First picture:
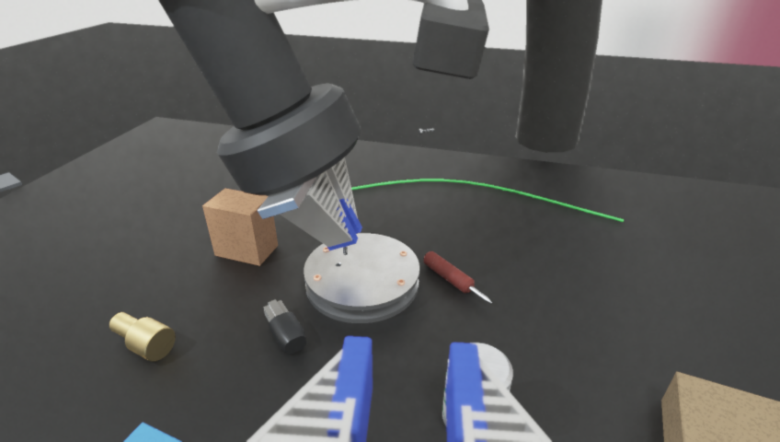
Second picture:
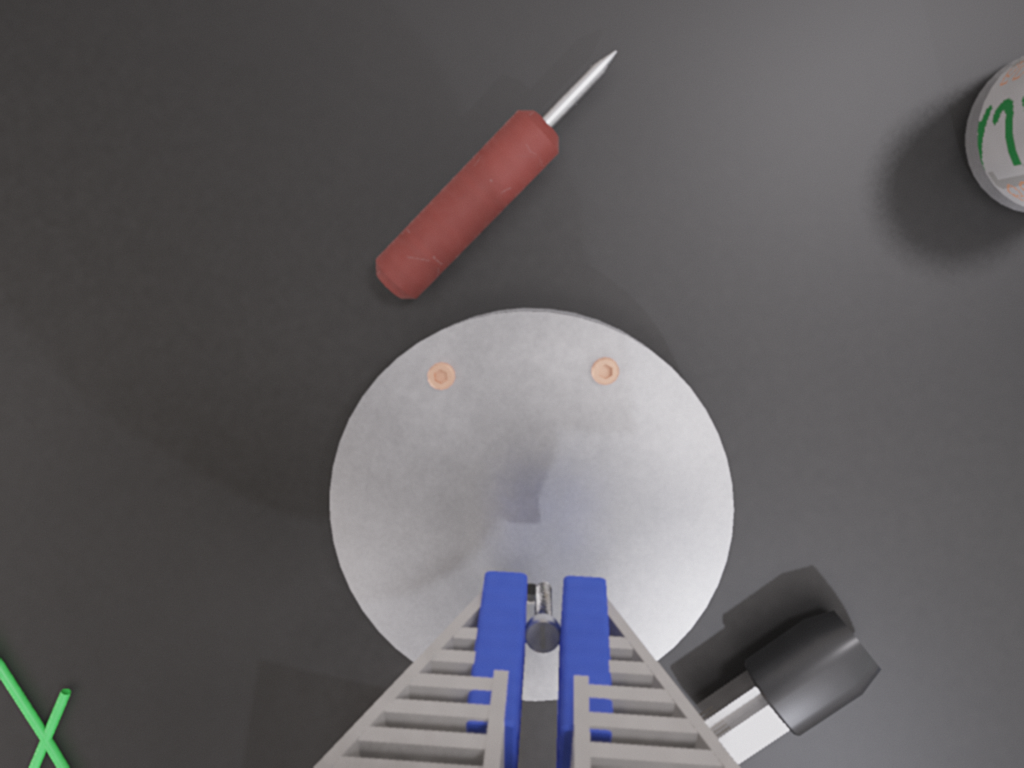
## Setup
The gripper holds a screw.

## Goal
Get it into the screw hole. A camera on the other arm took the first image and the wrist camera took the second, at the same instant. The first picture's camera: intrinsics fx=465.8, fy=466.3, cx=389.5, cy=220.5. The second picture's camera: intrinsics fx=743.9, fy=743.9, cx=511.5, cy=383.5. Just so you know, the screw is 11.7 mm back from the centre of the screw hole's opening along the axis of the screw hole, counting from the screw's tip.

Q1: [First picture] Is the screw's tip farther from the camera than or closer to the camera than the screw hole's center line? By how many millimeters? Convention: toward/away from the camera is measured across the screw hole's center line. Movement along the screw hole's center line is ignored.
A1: 4 mm closer

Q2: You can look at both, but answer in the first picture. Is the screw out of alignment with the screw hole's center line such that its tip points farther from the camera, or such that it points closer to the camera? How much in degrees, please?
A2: 0.6° farther
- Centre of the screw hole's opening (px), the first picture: [338, 264]
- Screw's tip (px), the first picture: [345, 254]
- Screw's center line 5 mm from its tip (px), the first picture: [345, 248]
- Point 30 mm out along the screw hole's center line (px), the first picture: [335, 228]
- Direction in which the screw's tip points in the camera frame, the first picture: [0.00, 0.83, 0.56]
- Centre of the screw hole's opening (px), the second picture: [530, 593]
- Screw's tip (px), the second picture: [543, 589]
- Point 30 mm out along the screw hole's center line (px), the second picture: [523, 674]
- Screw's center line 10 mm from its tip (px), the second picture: [543, 614]
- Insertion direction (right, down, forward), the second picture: [0.06, -0.15, 0.99]
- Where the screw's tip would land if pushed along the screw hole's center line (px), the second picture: [545, 564]
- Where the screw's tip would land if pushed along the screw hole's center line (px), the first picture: [346, 267]
